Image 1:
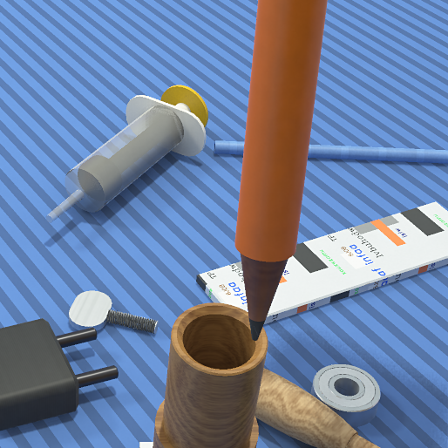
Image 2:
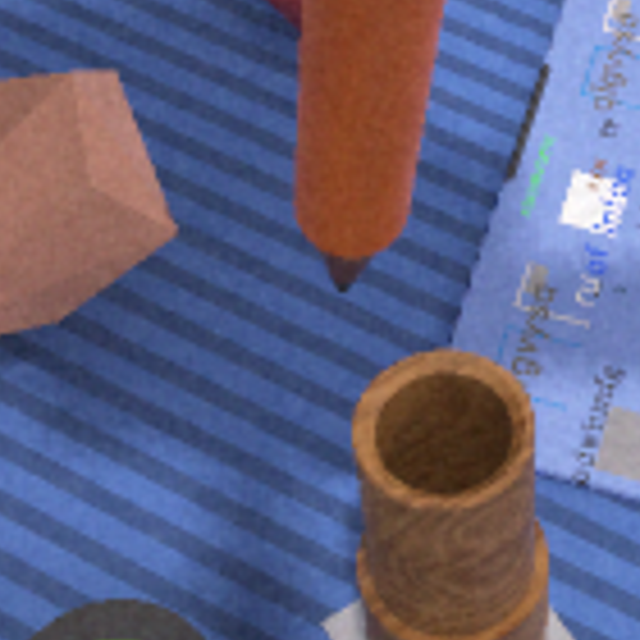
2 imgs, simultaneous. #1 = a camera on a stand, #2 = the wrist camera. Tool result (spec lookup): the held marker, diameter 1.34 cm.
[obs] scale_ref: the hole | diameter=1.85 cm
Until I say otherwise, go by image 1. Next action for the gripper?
Tilt the held marker's tail end 3° right and 14° towards the camera, pivoting on its leading end. Shift the held marker 8 mm left and 14 mm away from the camera. Then guide it straight in.
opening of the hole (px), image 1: (219, 337)
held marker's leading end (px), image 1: (254, 339)
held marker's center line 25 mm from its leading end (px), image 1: (265, 247)
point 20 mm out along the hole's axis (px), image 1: (227, 283)
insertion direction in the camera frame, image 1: [0.04, 0.74, 0.67]
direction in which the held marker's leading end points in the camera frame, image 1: [0.02, 0.88, 0.47]
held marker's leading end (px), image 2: (342, 288)
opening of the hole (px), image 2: (443, 425)
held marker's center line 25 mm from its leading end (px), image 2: (351, 205)
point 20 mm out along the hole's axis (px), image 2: (437, 341)
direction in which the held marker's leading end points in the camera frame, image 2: [-0.11, 0.49, 0.87]
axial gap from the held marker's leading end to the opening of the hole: 17 mm
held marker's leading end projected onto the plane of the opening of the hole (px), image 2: (352, 362)
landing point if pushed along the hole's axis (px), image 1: (246, 385)
